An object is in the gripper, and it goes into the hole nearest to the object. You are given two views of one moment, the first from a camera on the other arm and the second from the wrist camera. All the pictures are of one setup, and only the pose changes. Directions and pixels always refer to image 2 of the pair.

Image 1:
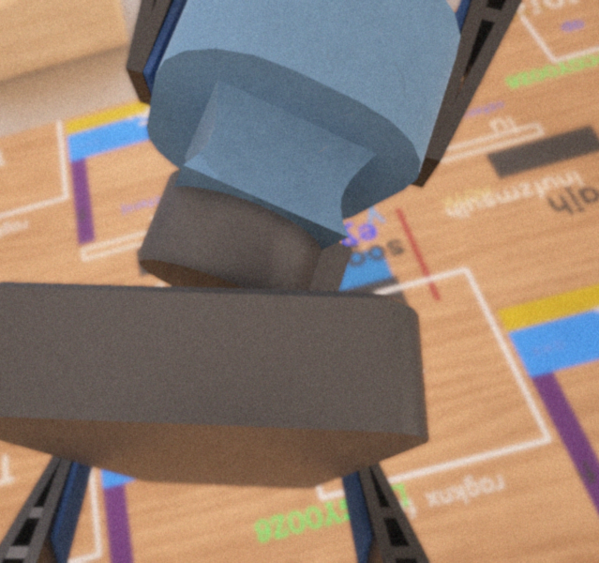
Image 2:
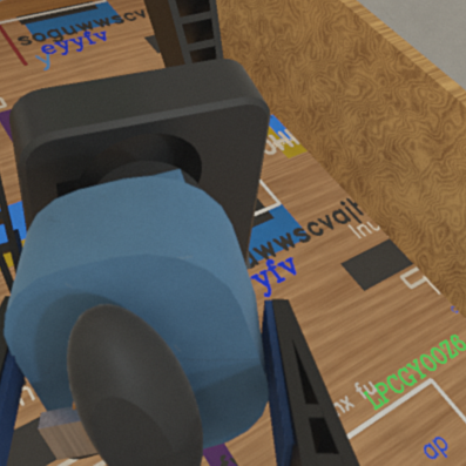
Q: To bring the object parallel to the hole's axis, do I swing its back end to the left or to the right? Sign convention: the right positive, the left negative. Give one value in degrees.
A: +14.8
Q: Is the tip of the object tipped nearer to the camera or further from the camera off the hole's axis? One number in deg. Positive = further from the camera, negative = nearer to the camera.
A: +14.0
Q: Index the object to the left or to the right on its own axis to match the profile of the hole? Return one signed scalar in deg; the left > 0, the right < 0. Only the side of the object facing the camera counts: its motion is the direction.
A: -17.4
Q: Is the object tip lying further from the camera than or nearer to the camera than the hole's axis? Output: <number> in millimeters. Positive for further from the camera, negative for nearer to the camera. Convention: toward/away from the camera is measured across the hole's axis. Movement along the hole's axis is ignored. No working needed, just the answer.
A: +1

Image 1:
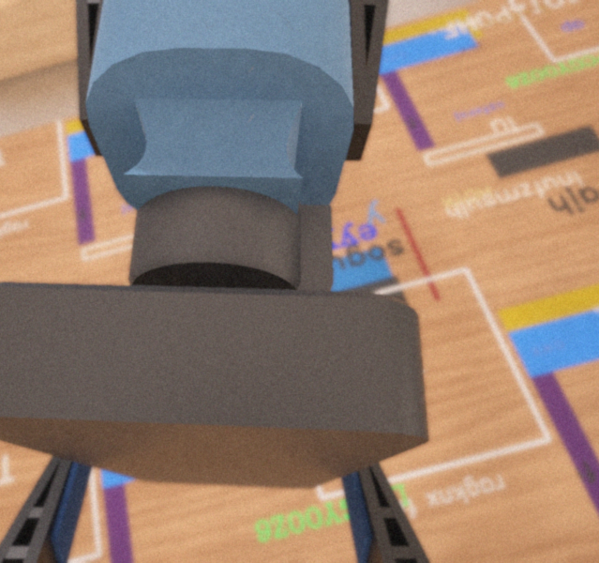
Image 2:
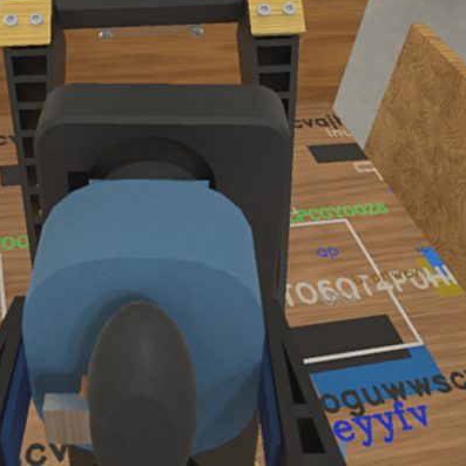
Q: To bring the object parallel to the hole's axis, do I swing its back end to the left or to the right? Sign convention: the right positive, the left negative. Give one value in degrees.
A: 0.0
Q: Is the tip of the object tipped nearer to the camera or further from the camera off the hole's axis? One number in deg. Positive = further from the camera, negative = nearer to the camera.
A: 0.0
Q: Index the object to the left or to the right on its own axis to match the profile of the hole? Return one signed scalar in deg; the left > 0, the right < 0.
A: 0.0
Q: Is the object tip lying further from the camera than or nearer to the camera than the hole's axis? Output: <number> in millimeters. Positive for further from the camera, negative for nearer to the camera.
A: 0

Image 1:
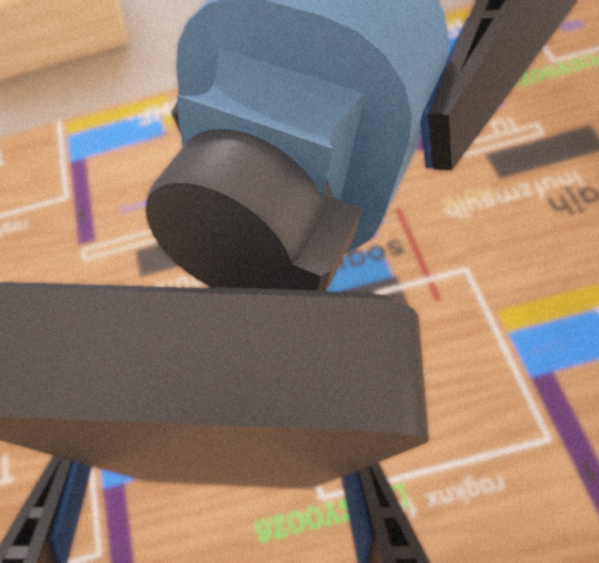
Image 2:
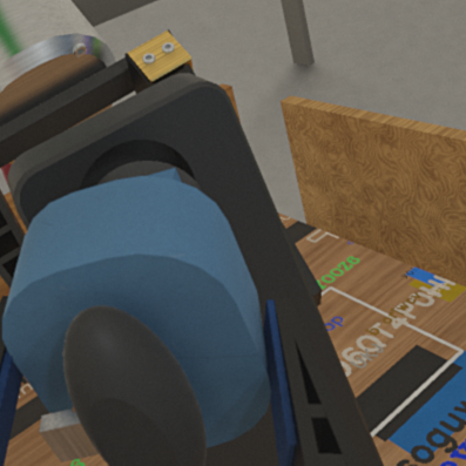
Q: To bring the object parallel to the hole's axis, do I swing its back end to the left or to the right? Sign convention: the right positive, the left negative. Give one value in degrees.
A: +17.1
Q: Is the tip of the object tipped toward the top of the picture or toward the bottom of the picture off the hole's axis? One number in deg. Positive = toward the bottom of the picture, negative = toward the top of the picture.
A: -20.1
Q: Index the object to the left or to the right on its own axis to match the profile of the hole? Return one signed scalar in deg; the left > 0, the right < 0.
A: +1.2
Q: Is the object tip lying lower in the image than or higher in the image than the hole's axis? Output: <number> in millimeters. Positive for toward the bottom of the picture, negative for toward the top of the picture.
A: -3
